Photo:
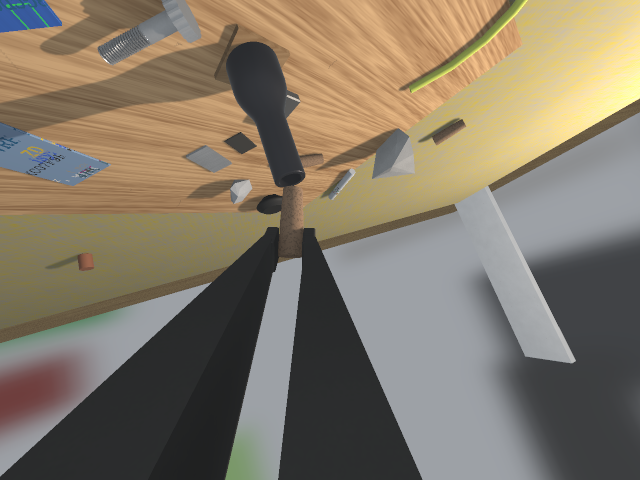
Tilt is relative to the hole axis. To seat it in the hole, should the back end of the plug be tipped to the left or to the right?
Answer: right

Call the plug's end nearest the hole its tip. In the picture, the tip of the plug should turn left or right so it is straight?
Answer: left
